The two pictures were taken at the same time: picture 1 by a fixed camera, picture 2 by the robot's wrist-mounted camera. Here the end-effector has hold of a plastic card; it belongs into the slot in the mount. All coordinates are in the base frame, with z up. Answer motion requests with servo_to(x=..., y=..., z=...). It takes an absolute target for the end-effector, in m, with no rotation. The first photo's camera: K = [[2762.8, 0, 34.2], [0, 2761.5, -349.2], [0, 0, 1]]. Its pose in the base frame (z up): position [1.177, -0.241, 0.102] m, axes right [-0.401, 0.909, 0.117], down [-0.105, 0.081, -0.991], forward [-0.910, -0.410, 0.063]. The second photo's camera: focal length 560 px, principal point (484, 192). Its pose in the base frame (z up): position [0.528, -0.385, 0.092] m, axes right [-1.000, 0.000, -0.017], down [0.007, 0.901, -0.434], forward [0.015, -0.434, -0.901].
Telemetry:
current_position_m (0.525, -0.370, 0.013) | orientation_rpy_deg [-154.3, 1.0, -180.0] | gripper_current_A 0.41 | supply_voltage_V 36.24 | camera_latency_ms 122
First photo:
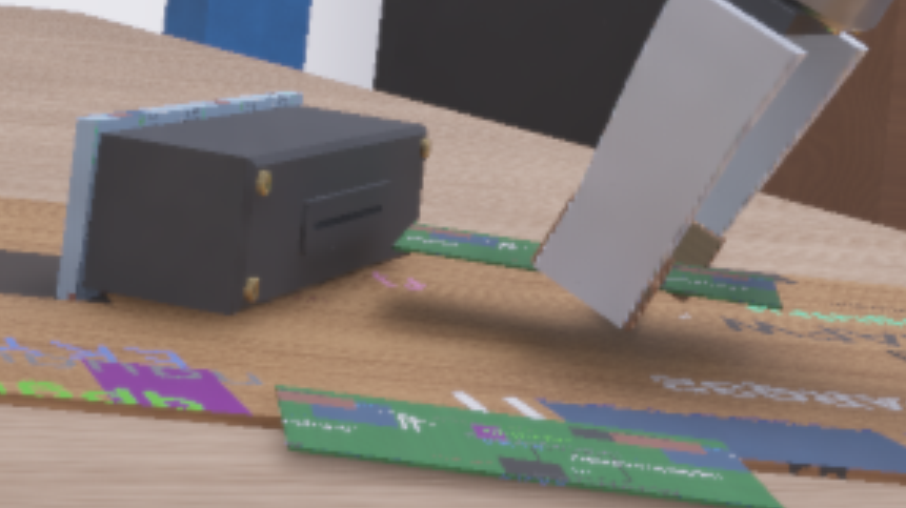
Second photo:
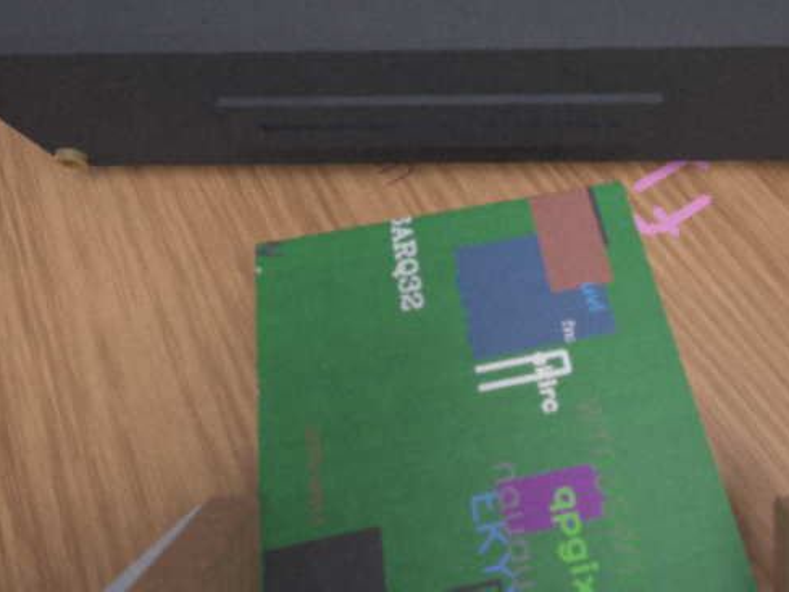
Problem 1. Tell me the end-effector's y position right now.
-0.370 m
